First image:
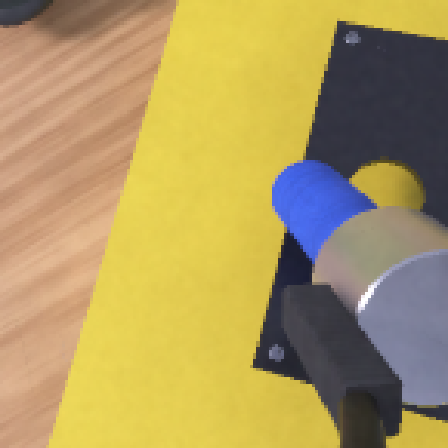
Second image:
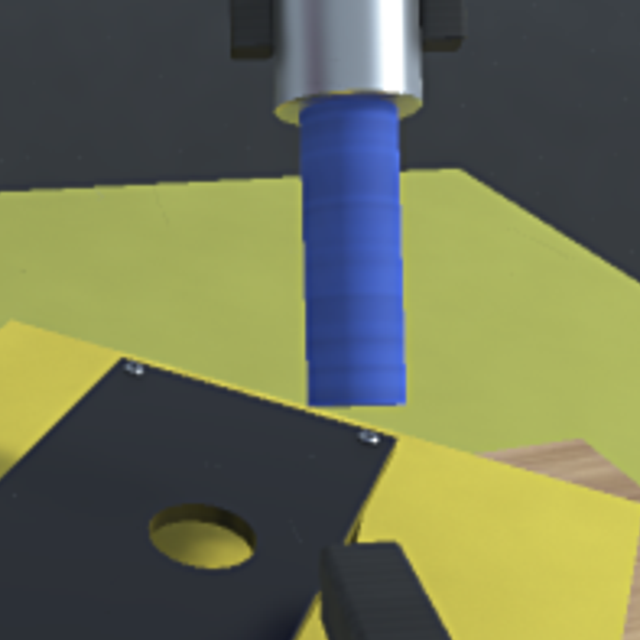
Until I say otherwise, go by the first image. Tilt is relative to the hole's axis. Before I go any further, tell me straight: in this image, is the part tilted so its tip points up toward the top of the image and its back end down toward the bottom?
Yes

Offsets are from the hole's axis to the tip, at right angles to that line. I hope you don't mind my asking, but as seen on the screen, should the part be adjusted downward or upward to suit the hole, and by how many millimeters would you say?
Upward, 6.6 mm

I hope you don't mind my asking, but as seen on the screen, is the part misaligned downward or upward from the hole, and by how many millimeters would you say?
Downward, 6.6 mm

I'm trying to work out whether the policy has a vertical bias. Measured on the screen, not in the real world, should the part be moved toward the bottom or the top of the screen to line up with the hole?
Top

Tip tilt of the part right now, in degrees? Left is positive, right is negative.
+10°

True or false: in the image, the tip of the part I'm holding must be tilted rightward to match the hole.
True

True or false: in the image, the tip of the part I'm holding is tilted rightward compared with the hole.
False

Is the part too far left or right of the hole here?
left

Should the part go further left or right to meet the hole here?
right
